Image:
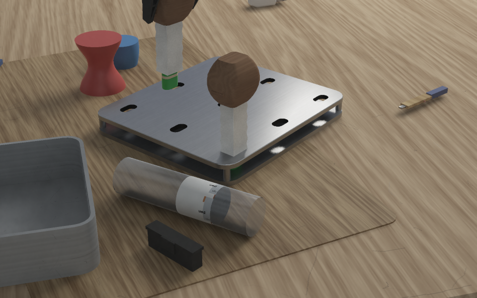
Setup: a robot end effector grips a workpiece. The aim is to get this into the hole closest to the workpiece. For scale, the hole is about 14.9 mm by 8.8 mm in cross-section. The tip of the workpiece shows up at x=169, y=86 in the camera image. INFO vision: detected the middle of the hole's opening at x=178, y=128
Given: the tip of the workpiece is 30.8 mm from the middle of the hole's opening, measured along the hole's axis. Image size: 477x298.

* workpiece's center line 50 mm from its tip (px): x=168, y=21
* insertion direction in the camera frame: [0.00, 0.87, 0.48]
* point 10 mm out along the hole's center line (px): x=178, y=115
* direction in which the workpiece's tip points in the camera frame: [-0.03, 0.86, 0.50]
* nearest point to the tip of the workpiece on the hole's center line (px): x=176, y=89
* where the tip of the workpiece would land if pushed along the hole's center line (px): x=171, y=124
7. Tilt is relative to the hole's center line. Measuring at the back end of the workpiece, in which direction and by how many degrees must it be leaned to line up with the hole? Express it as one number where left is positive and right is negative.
+2°
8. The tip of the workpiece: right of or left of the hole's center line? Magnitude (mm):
left, 4.9 mm
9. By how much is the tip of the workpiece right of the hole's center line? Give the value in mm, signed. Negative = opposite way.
-4.9
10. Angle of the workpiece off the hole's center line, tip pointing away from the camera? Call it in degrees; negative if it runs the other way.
1
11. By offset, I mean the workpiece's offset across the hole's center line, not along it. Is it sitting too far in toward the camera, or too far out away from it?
Too far out away from it
